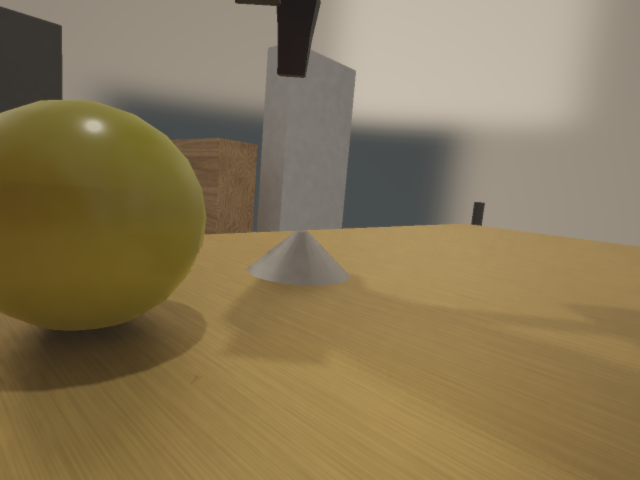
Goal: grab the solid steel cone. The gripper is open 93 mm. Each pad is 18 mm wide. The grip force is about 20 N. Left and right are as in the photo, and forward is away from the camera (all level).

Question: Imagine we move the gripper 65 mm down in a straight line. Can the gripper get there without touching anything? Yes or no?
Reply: Yes
